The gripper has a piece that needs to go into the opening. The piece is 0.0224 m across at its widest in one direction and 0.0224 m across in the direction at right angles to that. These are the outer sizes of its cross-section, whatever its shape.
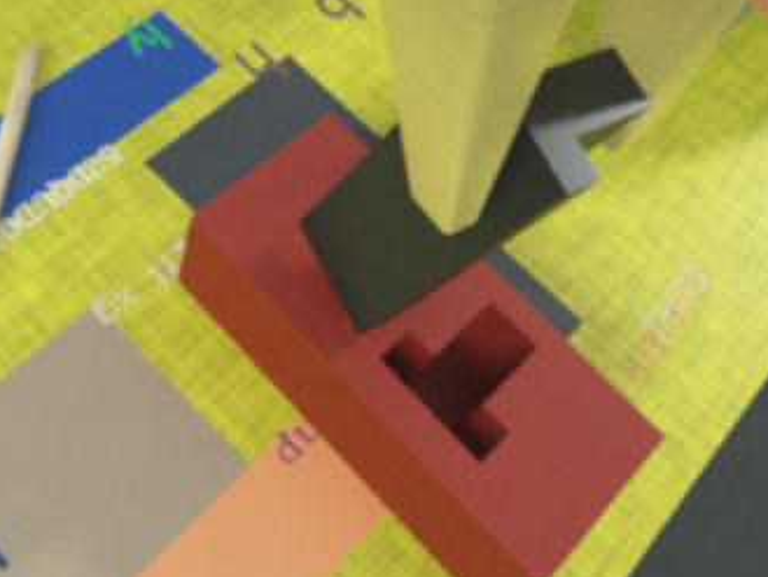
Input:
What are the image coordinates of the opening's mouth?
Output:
(473, 365)
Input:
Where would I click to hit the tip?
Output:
(376, 257)
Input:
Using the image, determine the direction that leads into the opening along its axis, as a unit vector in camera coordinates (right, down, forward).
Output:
[-0.19, 0.49, 0.85]
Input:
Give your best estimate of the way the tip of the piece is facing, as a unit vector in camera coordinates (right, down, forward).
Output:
[-0.38, 0.42, 0.82]
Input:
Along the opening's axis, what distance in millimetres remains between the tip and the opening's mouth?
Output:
3.7 mm
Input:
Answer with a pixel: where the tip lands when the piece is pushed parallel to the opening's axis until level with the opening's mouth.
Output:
(371, 266)
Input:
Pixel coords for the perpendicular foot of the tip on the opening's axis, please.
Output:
(480, 358)
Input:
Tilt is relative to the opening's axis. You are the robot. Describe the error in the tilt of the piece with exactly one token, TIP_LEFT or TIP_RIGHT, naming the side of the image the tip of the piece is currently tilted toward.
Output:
TIP_LEFT
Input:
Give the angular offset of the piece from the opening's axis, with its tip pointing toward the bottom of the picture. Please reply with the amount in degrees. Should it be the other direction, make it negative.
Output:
-2.3
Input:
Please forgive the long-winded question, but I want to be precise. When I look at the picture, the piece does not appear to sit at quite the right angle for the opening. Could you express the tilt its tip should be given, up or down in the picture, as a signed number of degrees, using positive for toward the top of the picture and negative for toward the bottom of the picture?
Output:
-2.3°
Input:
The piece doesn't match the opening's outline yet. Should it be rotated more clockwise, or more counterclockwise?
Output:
It should be rotated more counterclockwise.
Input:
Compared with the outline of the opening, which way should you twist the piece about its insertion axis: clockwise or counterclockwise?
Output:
Twist it counterclockwise.
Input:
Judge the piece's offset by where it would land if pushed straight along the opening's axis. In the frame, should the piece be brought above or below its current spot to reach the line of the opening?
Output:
Below
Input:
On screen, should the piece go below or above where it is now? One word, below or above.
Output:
below
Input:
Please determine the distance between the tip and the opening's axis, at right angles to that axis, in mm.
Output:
25.0
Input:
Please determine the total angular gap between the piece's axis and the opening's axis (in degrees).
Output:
11.9
